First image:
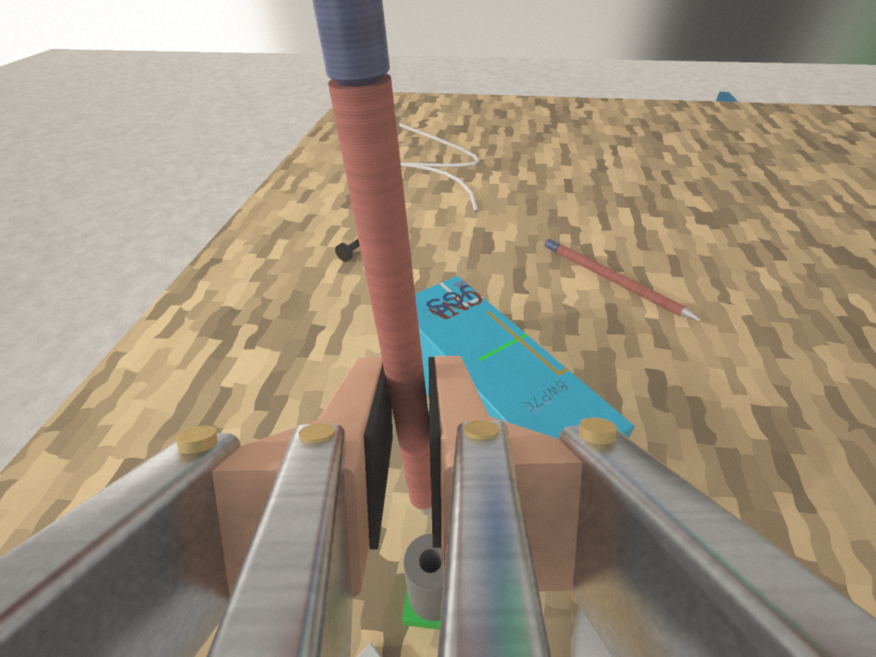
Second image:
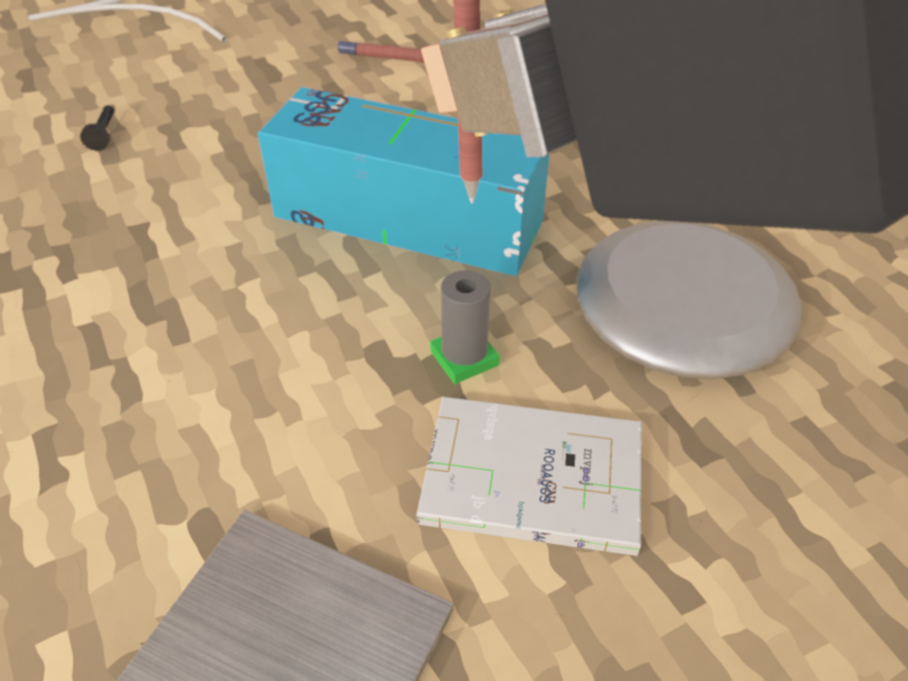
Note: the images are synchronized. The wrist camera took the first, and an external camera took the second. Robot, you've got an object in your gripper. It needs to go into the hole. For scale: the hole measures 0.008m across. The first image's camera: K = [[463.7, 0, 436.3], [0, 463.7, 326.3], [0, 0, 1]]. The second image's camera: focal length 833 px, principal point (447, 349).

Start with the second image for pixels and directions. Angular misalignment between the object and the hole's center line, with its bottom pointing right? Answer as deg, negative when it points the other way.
2
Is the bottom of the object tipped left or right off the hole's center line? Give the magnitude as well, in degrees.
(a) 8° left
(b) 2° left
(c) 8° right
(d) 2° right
d
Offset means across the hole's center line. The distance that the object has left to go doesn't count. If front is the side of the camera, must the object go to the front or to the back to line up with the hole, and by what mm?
To the back, 2.2 mm.
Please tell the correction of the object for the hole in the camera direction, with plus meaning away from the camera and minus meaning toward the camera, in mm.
+2.2 mm
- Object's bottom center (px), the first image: (426, 516)
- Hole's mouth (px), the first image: (430, 560)
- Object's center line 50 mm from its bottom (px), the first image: (409, 406)
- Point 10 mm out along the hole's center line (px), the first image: (429, 549)
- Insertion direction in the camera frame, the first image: [0.02, 0.73, 0.69]
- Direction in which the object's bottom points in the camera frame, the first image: [0.06, 0.74, 0.68]
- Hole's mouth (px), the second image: (465, 286)
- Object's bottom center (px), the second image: (472, 202)
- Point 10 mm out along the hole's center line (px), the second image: (466, 266)
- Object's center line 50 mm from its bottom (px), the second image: (468, 69)
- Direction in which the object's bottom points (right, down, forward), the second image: [0.04, 0.67, 0.74]
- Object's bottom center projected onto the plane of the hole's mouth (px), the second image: (470, 290)
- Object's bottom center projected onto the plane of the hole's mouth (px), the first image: (430, 569)
